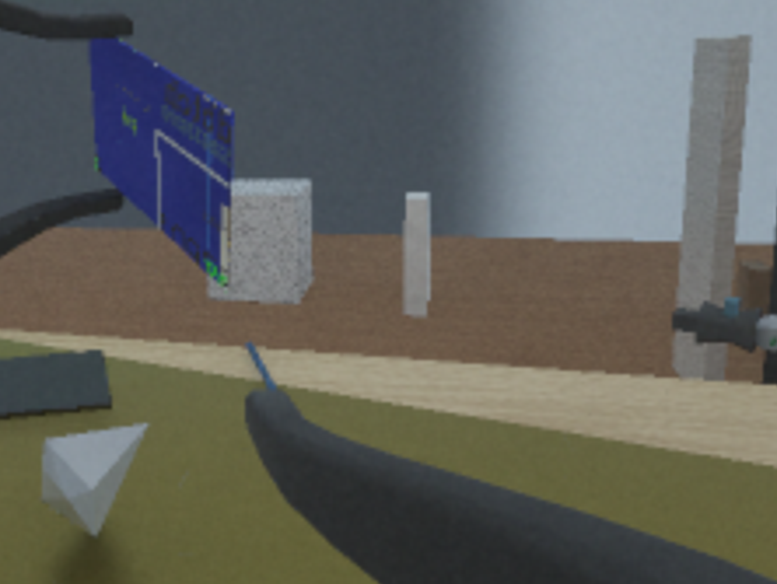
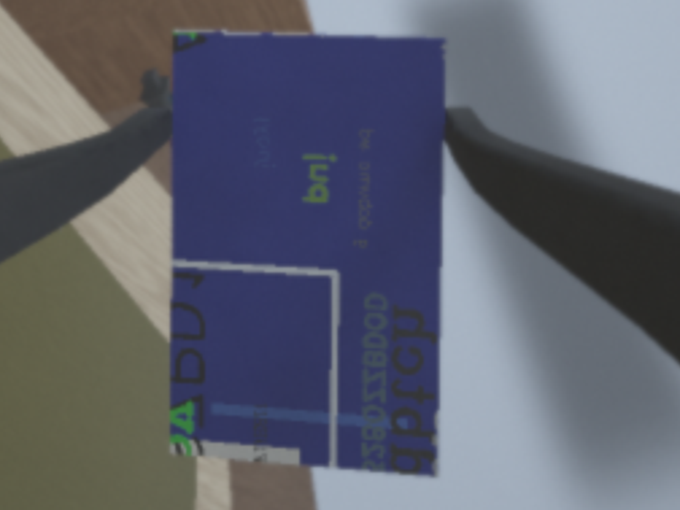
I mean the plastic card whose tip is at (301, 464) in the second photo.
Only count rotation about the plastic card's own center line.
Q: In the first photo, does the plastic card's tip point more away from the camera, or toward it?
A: Toward

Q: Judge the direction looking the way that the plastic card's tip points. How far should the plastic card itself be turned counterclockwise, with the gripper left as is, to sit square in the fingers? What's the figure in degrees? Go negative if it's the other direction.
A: 6

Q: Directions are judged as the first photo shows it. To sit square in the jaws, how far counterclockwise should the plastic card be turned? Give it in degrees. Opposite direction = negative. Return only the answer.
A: -6

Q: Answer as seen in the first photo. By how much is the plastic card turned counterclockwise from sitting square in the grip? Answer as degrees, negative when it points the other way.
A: 6
